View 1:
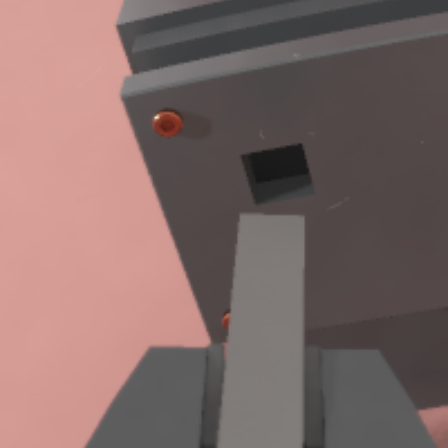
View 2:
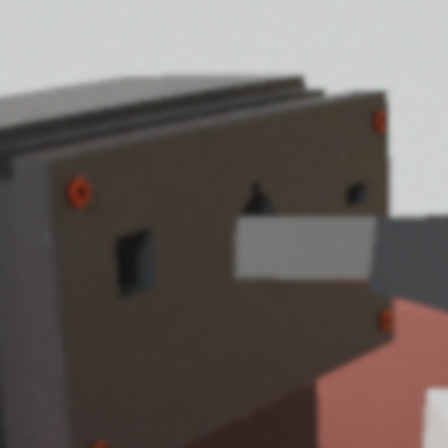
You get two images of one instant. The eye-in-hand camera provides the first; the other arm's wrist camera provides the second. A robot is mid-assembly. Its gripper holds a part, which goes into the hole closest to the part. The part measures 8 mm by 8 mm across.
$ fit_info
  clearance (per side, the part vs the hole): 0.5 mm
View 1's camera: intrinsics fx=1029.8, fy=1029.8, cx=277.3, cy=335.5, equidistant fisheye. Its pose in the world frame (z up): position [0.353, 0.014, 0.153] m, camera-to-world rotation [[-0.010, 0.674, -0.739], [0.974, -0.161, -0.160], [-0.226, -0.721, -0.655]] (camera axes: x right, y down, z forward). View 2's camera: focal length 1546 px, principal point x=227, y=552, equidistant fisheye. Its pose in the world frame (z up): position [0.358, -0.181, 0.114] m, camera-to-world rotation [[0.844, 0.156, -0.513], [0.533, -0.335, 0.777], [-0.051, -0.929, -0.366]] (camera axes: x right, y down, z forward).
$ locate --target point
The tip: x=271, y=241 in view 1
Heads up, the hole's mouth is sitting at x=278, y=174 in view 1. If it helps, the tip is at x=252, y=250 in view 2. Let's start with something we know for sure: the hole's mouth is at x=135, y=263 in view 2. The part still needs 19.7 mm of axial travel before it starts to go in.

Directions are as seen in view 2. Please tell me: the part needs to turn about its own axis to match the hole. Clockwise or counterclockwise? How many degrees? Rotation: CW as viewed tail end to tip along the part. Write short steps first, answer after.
Across its tip, its midline runs from x=251, y=279 to x=253, y=220
Matched to the hole, that would run from x=254, y=278 to x=249, y=220
So it's rolled about 14° clockwise
So: 14° counterclockwise
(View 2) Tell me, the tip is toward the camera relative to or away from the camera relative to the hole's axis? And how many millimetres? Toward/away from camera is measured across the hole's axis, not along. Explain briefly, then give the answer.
View 2: tip at x=252, y=250, hole at x=135, y=263
View 1: tip at x=271, y=241, hole at x=278, y=174
Let g be the gap along the axis, d the offset away from view 2's camera, and s the offset downward in view 2
s ≈ -2.9 mm
In view 2 it looks 15.6 mm out along the axis: 0.81 g + 0.58 d = 15.6
In view 1 it looks -0.7 mm across the axis (right is positive): 1.0 d + 0.02 s = -0.7
Solving: g = 19.7 mm, d = -0.6 mm
So: 0.6 mm toward
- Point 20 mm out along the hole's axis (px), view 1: x=276, y=260
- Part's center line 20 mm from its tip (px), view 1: x=266, y=342
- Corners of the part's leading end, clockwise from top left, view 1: x=239, y=213, x=304, y=215, x=302, y=268, x=239, y=266
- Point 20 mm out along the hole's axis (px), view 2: x=255, y=271
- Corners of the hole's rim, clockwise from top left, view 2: x=114, y=237, x=151, y=227, x=155, y=287, x=119, y=300
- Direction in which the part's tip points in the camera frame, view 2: [-0.84, -0.10, 0.53]
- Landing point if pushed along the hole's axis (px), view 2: x=134, y=243
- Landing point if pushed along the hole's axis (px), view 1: x=273, y=157
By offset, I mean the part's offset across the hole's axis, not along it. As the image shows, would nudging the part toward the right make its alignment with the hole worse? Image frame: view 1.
No
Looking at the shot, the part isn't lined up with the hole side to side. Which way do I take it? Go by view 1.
Right
